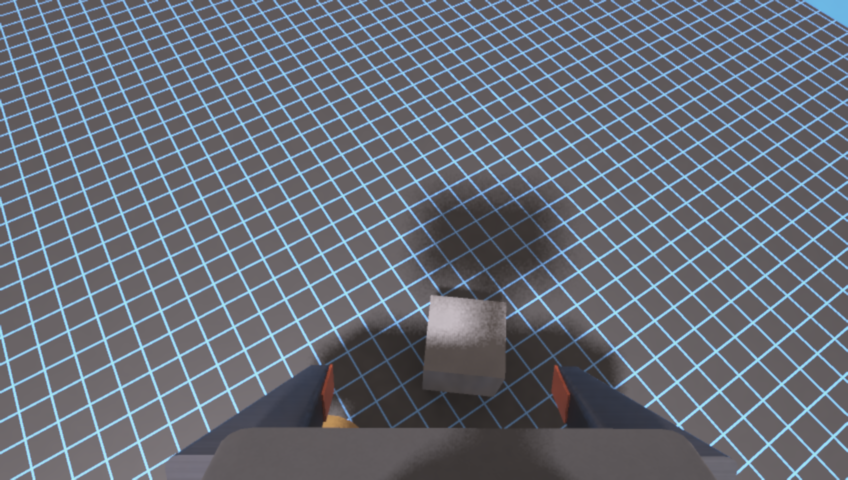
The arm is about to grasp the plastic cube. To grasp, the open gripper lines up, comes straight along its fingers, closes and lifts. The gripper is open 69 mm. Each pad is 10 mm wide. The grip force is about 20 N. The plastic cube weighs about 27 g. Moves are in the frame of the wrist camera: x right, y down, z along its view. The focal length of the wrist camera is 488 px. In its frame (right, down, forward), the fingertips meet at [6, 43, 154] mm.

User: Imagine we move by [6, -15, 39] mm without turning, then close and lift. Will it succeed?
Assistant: No

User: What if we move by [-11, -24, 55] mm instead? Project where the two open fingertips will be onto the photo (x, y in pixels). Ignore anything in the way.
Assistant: [332, 284] and [493, 285]

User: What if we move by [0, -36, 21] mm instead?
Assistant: [344, 260] and [537, 262]

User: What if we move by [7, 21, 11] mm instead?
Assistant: [361, 431] and [565, 431]

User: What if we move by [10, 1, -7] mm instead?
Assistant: [363, 387] and [592, 389]
